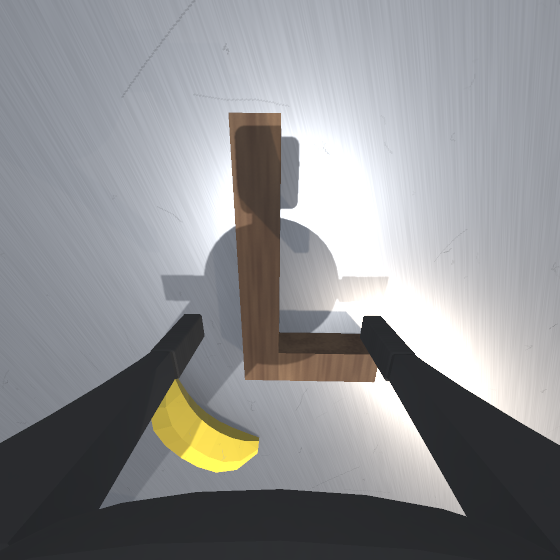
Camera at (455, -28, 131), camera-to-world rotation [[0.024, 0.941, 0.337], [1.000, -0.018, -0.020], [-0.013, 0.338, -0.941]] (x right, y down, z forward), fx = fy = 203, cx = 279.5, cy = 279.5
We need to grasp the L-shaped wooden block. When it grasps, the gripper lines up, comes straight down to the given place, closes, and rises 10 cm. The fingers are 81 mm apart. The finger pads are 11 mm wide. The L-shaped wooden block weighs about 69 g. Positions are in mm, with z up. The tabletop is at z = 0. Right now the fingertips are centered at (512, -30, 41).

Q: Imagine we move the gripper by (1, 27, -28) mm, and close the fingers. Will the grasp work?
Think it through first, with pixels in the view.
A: Open fingertips: (261, 302) and (387, 303)
Their height above the table: 13 mm
Way in: a finger hits the L-shaped wooden block at (257, 300).
Answer: No
